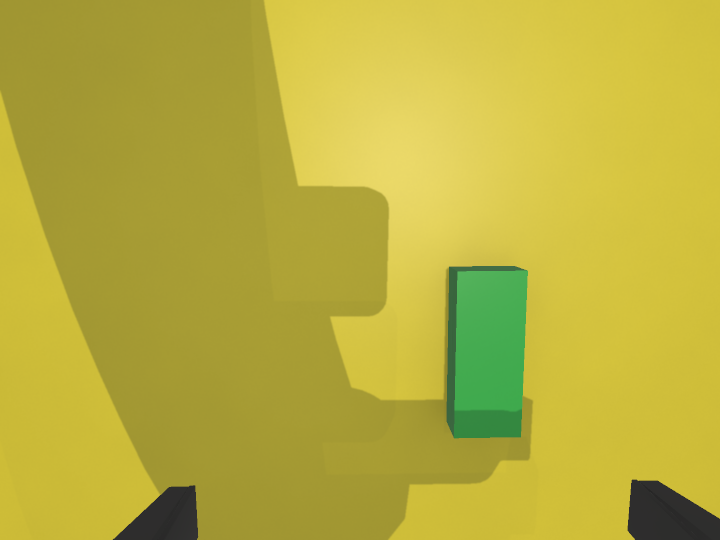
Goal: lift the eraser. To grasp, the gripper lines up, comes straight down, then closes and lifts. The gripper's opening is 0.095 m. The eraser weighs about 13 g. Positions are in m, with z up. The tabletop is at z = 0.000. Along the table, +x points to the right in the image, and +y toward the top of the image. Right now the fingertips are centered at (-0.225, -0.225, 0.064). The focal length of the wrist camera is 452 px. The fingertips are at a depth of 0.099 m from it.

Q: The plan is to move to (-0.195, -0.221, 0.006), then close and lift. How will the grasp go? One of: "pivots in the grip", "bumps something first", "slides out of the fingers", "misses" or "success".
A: success

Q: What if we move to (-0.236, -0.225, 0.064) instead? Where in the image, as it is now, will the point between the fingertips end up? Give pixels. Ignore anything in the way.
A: (368, 510)

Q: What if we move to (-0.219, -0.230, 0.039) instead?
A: (424, 465)
